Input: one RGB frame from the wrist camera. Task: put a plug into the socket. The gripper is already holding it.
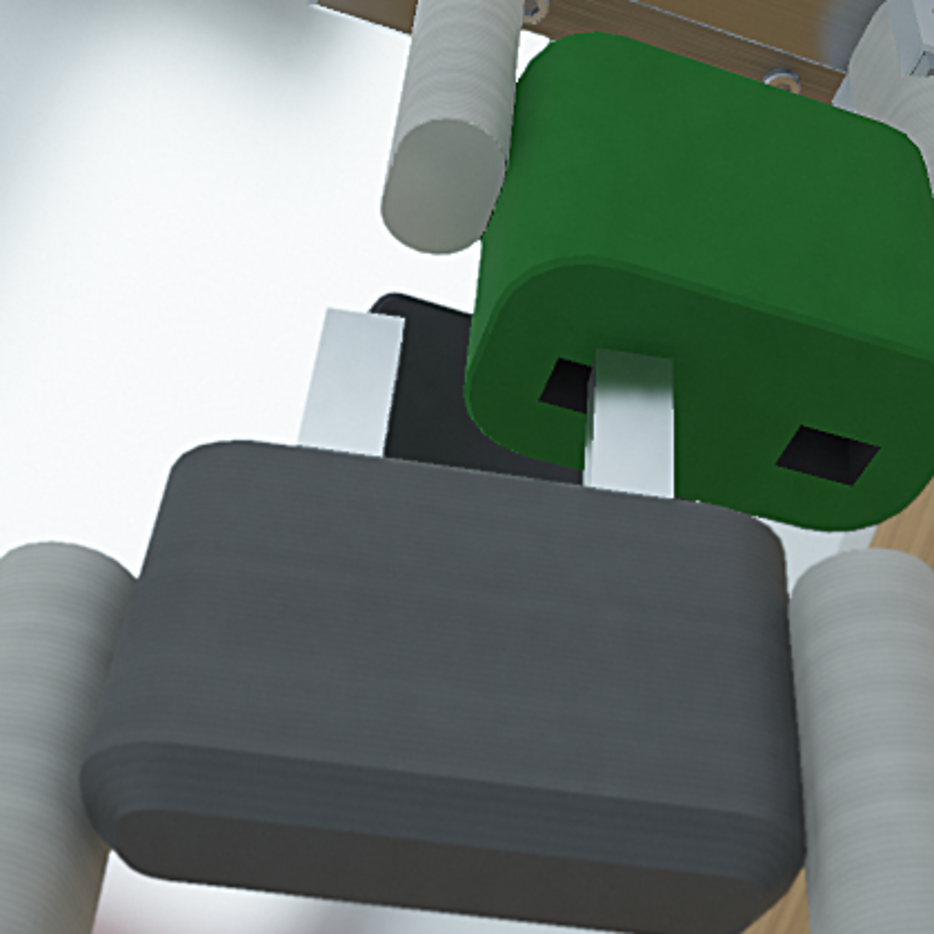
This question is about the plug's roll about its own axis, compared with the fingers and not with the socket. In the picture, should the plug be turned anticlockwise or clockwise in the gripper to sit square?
anticlockwise
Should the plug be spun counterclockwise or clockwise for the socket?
Clockwise
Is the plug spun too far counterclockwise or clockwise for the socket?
Counterclockwise
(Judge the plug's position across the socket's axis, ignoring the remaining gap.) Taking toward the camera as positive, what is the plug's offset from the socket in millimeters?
9 mm
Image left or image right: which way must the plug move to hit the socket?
Image right
